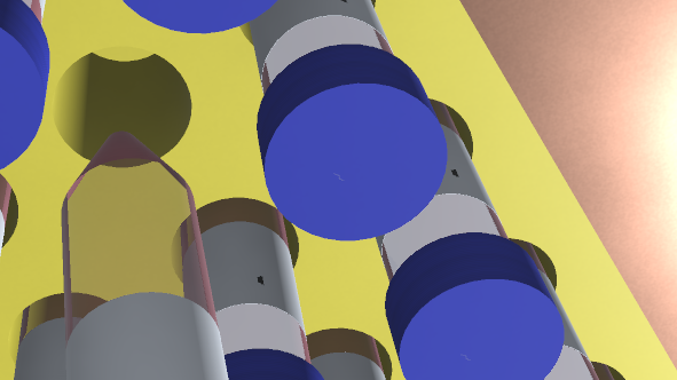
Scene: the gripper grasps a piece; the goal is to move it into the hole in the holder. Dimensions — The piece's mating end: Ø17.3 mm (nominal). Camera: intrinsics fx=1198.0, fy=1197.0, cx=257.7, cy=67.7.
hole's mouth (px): (122, 108)
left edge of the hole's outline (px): (52, 107)
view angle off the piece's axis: 35.2°
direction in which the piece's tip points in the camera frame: [-0.16, -0.52, 0.84]
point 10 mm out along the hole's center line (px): (121, 142)
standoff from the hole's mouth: 0.0129 m
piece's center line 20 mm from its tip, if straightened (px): (119, 225)
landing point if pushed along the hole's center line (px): (121, 99)
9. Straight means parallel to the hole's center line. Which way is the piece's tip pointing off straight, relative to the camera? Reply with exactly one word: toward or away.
toward
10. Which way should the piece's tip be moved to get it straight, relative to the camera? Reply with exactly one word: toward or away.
away
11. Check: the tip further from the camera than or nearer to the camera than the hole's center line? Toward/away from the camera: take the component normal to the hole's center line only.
nearer
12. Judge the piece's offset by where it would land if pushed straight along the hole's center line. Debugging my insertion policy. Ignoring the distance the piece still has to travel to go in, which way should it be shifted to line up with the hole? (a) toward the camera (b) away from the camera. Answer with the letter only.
b
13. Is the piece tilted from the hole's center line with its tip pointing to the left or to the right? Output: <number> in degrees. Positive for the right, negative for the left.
-4.3
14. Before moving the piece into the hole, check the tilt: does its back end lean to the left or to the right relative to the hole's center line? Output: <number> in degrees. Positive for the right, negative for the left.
4.3
